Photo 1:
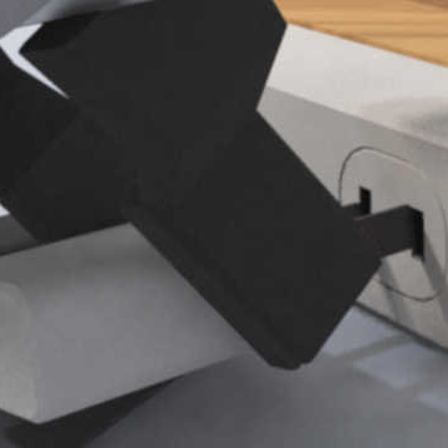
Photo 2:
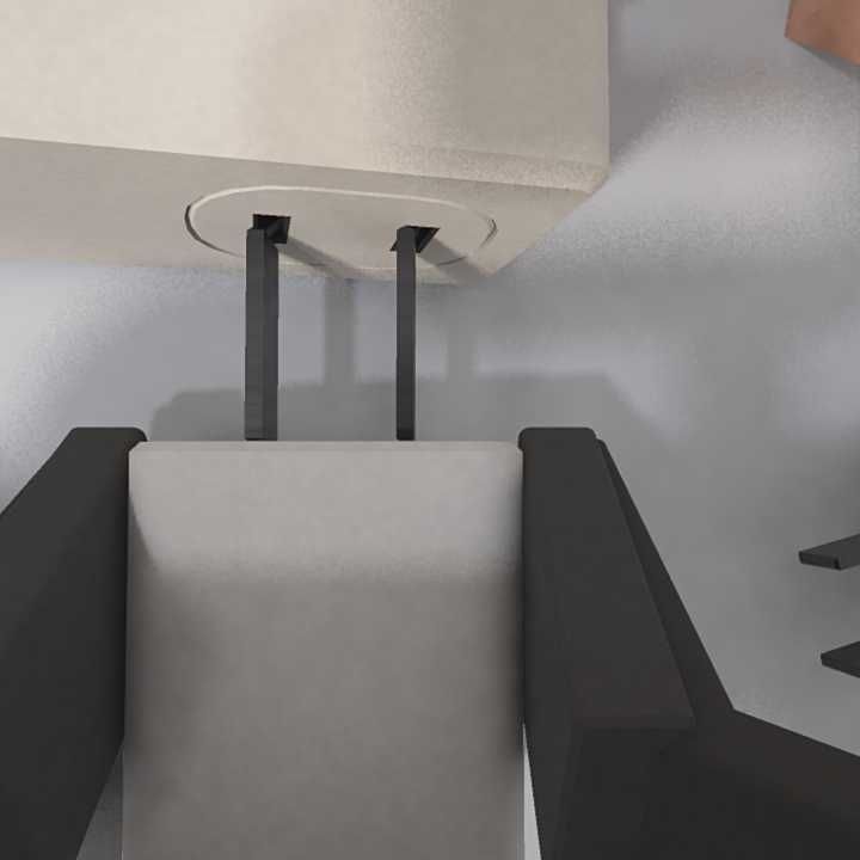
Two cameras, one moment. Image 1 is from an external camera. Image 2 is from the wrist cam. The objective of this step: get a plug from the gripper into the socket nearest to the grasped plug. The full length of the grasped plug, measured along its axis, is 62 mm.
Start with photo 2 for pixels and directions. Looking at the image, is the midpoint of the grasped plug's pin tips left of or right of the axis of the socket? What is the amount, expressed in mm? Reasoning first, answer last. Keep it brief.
Tip at [335, 236], socket at [343, 235]
Gap along the axis ≈ 0.2 mm
Pushed straight in, it lands at [335, 235]
Its miss has a component of 8.7 px left
Scale that way ≈ 11.34 px/mm
Offset = 8.7 / 11.34 = 0.8 mm
Answer: 0.8 mm left
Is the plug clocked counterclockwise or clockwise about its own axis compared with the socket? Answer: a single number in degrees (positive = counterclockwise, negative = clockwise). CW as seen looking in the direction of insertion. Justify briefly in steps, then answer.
Across its tip, its midline runs from [255, 236] to [414, 236]
Matched to the socket, that would run from [252, 231] to [413, 242]
So it's rolled about 14° counterclockwise
Answer: 14
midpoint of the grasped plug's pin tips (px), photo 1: [387, 223]
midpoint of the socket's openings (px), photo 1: [391, 223]
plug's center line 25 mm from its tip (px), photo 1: [243, 266]
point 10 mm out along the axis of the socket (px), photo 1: [336, 239]
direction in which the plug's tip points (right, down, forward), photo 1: [0.78, -0.14, 0.61]
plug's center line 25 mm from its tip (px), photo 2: [333, 519]
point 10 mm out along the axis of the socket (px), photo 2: [343, 346]
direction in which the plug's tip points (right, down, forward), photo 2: [0.00, -1.00, 0.04]
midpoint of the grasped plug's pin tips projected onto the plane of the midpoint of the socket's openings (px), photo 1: [387, 223]
